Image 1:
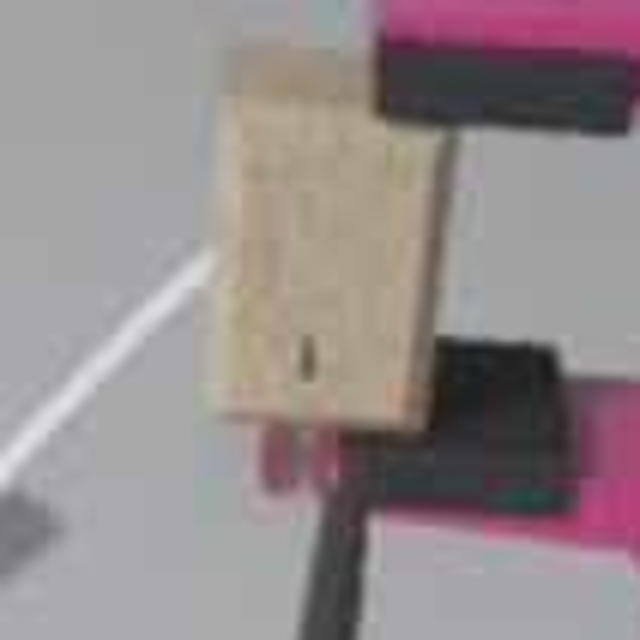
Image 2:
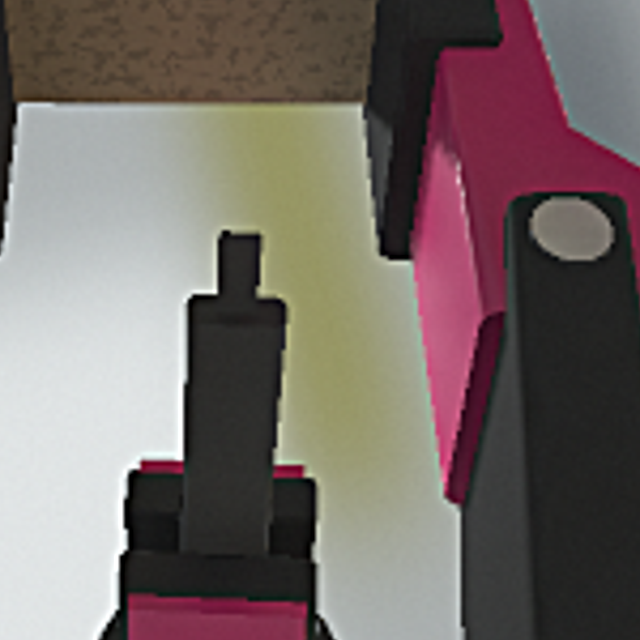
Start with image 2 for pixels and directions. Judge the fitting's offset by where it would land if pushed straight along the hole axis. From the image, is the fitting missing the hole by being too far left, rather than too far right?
Yes

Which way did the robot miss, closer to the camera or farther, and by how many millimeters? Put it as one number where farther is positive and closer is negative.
-4 mm

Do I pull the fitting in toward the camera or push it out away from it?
Push it out away from the camera, 4 mm.

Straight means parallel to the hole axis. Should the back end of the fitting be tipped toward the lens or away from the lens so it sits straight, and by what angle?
Toward the lens, 6°

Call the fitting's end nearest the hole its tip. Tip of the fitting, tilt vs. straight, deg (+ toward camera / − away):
6°

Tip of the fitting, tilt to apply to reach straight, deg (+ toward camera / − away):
-6°
